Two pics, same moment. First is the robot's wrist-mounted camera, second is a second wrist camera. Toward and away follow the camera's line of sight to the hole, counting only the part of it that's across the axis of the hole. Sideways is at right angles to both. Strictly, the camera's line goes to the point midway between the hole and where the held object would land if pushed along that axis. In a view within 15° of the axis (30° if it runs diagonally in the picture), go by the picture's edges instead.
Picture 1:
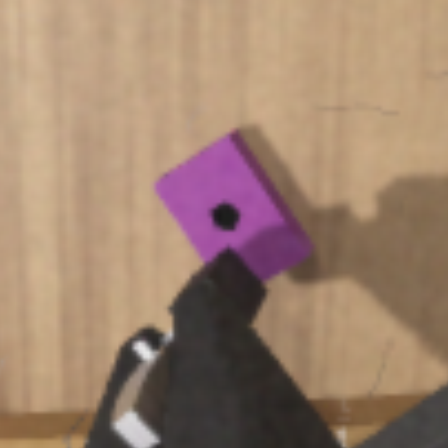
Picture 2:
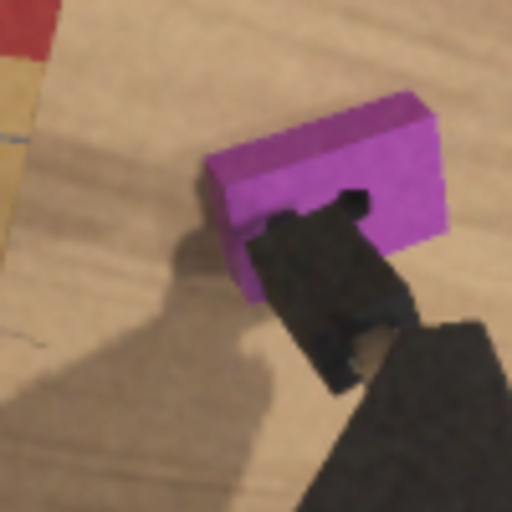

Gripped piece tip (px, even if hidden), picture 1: (237, 271)
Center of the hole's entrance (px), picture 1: (225, 216)
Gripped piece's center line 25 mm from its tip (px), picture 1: (204, 323)
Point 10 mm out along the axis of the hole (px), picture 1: (212, 233)
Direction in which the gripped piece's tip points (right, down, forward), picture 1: [0.31, -0.35, 0.88]
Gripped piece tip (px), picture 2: (279, 223)
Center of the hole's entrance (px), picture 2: (351, 207)
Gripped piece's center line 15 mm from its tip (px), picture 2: (338, 300)
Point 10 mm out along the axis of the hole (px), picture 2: (391, 254)
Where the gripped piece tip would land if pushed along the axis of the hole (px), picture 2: (271, 212)
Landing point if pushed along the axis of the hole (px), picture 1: (240, 267)
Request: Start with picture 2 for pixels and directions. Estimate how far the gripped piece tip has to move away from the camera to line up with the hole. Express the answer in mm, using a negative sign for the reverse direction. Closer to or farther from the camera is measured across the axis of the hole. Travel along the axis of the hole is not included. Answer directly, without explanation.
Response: 6.3
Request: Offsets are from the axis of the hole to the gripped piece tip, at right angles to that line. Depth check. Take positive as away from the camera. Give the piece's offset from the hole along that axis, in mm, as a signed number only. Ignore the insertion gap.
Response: -6.3
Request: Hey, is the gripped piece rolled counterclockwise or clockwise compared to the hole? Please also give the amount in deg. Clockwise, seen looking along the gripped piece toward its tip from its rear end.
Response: Unclear from this view: probably between 19° clockwise and 19° counterclockwise. I'd look again from closer, or from another side.
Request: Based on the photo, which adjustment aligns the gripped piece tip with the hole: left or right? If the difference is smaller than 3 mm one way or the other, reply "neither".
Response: Right
